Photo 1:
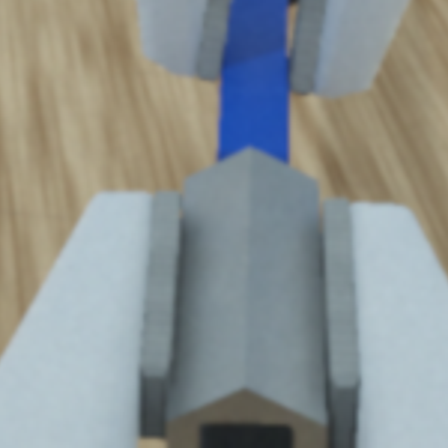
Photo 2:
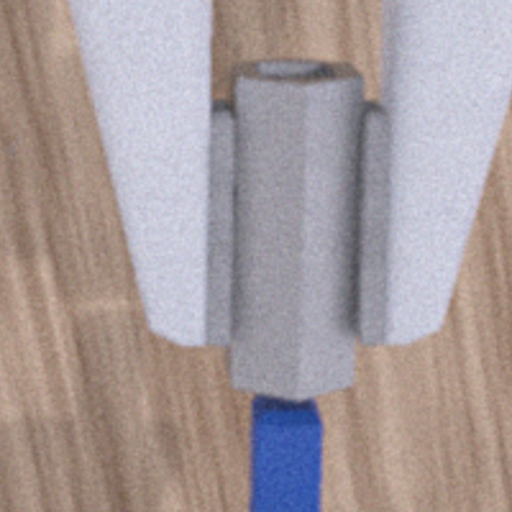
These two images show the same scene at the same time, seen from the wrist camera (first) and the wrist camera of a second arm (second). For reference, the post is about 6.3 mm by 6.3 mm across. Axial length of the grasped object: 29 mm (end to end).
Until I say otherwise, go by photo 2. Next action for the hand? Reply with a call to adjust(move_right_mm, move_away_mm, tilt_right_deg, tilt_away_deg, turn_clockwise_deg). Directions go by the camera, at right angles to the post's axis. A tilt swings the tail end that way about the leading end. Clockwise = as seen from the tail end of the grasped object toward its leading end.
adjust(0.0, -0.1, 0, 0, 3)
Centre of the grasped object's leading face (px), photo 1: (252, 209)
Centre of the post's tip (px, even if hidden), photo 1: (252, 189)
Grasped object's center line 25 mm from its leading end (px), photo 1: (247, 417)
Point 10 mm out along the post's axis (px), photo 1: (251, 263)
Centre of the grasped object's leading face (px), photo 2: (287, 375)
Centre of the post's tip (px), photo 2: (286, 401)
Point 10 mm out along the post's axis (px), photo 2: (289, 301)
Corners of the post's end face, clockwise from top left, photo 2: (256, 391), (311, 391), (317, 412), (261, 413)
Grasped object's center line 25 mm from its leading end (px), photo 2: (294, 116)
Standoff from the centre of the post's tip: 2.6 mm
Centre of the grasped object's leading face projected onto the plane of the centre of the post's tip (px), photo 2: (286, 401)
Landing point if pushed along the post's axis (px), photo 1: (252, 190)
